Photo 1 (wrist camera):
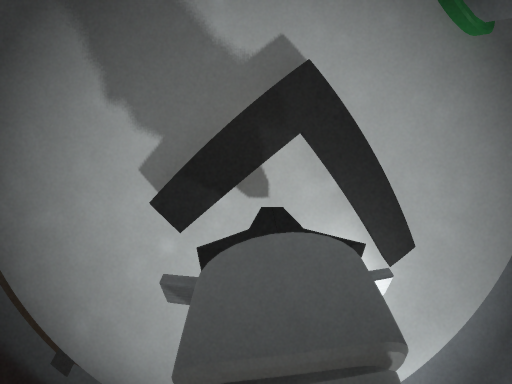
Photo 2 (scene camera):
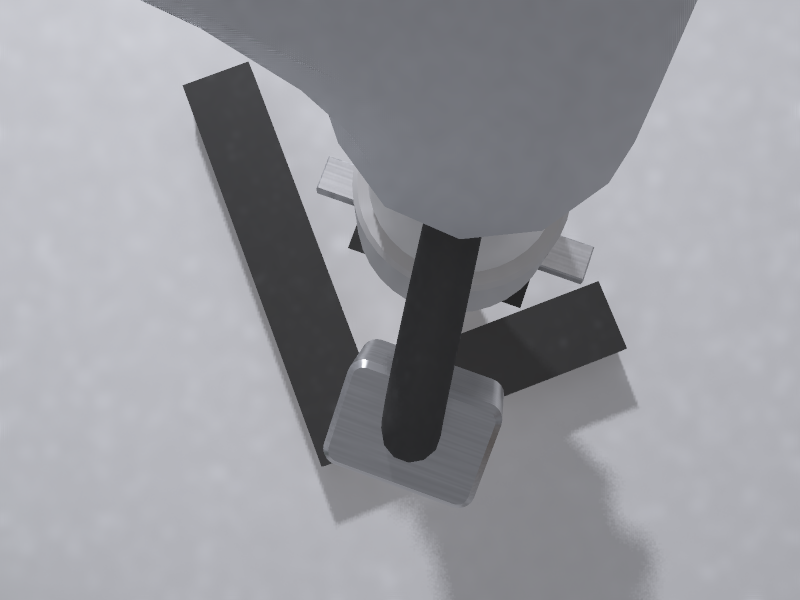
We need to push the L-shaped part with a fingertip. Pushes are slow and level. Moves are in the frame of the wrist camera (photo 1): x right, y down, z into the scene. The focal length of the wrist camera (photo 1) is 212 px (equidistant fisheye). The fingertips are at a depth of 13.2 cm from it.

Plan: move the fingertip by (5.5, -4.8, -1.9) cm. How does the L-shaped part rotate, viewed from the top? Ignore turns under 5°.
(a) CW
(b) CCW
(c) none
c

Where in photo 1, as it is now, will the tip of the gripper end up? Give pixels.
(364, 134)
